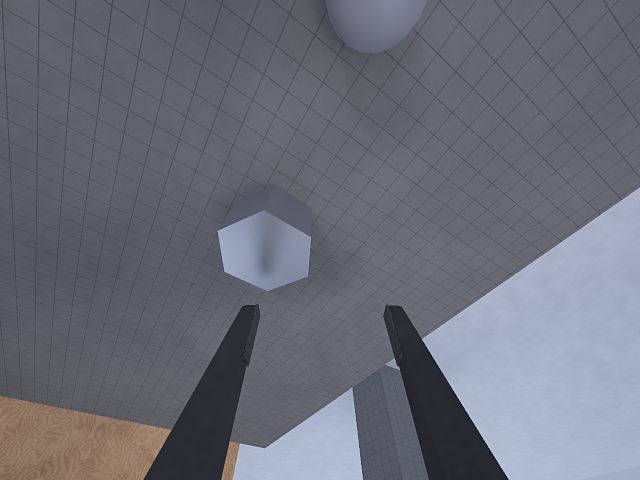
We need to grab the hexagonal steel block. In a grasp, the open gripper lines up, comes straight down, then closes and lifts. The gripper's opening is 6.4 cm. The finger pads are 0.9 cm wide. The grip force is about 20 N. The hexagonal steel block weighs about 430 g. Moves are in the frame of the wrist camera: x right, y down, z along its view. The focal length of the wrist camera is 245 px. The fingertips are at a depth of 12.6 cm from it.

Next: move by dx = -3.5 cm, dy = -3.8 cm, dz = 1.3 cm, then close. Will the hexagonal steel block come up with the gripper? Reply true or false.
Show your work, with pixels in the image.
Open fingertips: (203, 235) and (316, 236)
Their height above the table: 1.5 cm
Way in: clear.
The fingers overlap it by 1.7 cm from their tips.
Width at the pads: 4.4 cm
Once gripped, the pads press on it head-on.
Weight: about 430 g
Center of mass: (270, 238), 0.1 cm horizontally from the middle of where it's gripped
The pads can hold that.
Answer: true

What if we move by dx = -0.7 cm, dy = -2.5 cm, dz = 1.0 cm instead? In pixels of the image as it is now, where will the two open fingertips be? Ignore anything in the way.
(250, 259) and (366, 260)

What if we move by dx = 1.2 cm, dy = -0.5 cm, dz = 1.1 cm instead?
(286, 295) and (401, 295)

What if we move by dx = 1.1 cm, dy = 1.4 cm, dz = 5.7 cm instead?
(293, 306) and (379, 306)

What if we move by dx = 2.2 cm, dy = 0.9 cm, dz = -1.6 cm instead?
(301, 340) and (443, 340)

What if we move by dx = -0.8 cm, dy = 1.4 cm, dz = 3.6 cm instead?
(261, 315) and (358, 315)

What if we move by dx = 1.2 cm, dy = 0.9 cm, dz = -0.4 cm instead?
(281, 330) and (409, 330)
